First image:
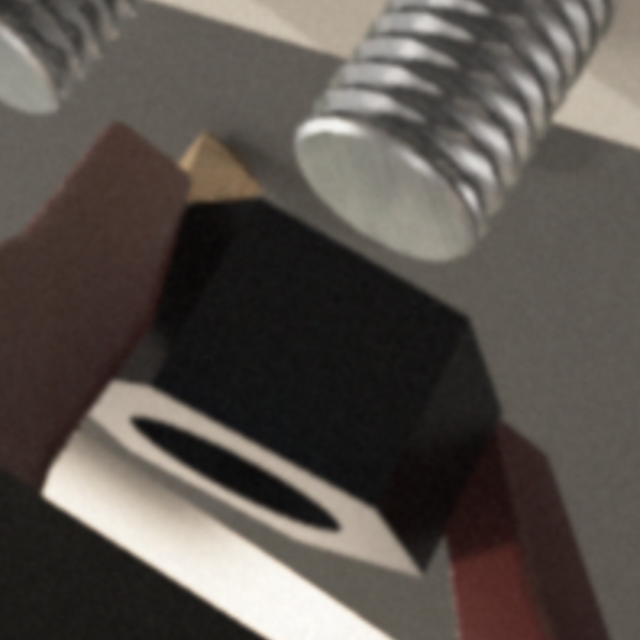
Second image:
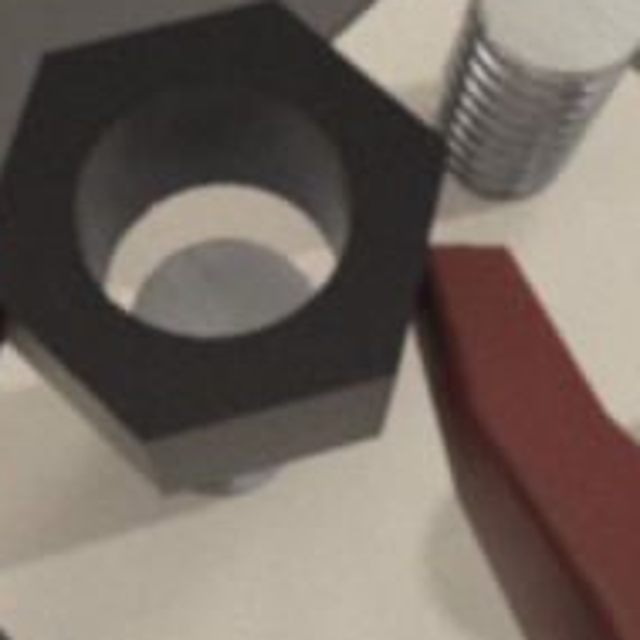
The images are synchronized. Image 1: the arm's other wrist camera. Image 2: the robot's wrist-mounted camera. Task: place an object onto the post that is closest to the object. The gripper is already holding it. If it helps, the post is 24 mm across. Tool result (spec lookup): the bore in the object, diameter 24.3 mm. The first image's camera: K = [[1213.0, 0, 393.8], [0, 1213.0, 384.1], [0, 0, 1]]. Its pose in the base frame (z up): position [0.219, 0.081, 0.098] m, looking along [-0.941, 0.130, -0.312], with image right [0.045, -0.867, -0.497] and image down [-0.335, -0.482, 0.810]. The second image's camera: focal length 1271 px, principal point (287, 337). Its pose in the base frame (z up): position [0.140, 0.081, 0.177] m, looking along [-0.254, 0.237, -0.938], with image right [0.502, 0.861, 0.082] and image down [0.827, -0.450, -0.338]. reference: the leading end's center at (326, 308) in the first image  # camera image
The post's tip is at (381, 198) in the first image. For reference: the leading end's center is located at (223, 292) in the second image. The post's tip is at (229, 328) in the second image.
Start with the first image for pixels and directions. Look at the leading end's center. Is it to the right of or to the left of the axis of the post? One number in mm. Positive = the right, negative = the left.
1.6

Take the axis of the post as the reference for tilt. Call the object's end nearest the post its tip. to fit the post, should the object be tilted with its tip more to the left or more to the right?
right

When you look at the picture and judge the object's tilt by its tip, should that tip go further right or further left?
The tip should go further right.

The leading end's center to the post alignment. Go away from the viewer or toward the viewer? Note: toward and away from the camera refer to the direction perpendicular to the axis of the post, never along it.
away

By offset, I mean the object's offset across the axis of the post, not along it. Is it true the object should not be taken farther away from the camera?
No

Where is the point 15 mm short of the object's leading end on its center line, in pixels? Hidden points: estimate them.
(260, 430)

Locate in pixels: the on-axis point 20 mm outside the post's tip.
(286, 342)

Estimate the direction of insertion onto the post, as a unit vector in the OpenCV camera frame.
[0.50, -0.81, 0.31]

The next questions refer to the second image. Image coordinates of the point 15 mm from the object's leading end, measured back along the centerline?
(215, 231)

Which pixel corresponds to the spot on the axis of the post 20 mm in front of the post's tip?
(237, 259)

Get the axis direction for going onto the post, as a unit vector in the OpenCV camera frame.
[-0.08, 0.34, 0.94]

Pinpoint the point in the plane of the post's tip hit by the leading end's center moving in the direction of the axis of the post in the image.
(218, 340)

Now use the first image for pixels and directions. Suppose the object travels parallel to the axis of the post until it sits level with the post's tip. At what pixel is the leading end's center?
(395, 202)
